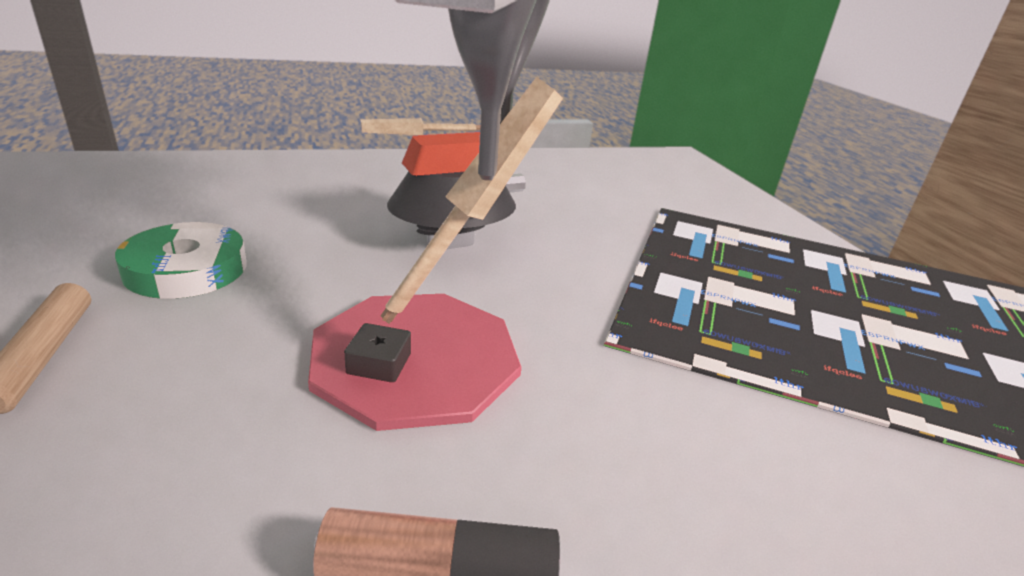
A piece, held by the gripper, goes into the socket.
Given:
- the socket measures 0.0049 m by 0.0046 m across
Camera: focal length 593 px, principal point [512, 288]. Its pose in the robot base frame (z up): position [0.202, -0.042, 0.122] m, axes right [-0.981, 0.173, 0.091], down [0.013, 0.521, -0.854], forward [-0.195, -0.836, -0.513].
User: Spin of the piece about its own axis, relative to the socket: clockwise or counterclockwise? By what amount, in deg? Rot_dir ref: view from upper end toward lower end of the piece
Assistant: Hard to tell from this view: somewhere between 38° clockwise and 7° clockwise. I'd look again from closer, or from another side.

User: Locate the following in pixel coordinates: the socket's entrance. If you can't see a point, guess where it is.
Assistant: [378, 340]

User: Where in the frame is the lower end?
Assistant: [385, 319]

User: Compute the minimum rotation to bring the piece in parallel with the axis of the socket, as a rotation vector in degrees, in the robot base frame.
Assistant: [-6, 33, 0]

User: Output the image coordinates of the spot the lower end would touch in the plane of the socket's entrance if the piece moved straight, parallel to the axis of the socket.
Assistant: [386, 341]

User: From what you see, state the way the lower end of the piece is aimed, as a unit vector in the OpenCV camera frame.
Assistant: [-0.59, 0.77, 0.23]

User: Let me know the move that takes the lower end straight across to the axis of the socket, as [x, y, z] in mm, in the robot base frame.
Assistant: [2.3, -0.6, 0.0]

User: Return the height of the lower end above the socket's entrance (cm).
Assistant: 0.79 cm

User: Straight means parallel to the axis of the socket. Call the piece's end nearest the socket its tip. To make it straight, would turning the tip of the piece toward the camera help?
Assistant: No

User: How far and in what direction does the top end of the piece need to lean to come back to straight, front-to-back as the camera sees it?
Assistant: 6° toward the camera

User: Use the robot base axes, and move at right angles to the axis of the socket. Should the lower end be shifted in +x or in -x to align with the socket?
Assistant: +x

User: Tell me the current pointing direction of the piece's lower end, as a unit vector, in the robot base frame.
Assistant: [0.54, 0.11, -0.83]

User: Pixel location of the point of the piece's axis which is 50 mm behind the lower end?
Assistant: [483, 181]

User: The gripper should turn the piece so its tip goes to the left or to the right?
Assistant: So the tip goes to the right.
